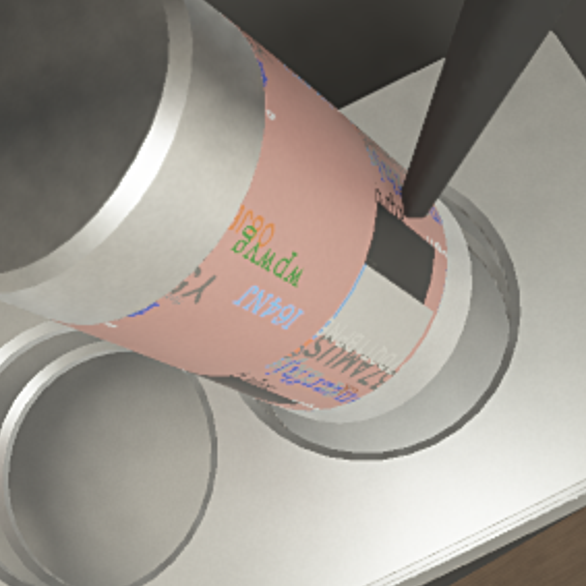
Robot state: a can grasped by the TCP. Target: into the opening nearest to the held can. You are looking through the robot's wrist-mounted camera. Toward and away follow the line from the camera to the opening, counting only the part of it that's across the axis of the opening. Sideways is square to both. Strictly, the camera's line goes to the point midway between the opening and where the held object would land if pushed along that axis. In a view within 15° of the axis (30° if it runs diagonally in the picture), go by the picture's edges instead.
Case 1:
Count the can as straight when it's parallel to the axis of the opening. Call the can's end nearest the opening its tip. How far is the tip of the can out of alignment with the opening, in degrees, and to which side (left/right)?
17 degrees, right
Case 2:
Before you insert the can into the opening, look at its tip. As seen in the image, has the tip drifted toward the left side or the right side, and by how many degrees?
The right side, 17 degrees
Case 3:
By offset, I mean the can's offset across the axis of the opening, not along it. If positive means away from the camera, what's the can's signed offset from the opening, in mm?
-1.6 mm
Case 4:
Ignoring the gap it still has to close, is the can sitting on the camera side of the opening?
Yes
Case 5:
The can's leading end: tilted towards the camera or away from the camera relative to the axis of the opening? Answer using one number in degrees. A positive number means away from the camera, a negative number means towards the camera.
-11
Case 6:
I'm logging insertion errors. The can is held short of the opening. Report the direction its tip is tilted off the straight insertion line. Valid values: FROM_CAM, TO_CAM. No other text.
TO_CAM
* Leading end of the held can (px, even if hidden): (355, 297)
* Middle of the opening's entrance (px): (365, 307)
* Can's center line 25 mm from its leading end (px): (289, 257)
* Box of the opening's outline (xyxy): [225, 174, 510, 450]
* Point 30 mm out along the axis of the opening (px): (345, 264)
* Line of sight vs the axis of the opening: 17 degrees
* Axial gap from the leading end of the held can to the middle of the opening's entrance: 14.4 mm
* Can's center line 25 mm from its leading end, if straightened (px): (335, 259)
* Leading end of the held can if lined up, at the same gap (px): (356, 288)
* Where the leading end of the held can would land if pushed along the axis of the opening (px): (364, 316)
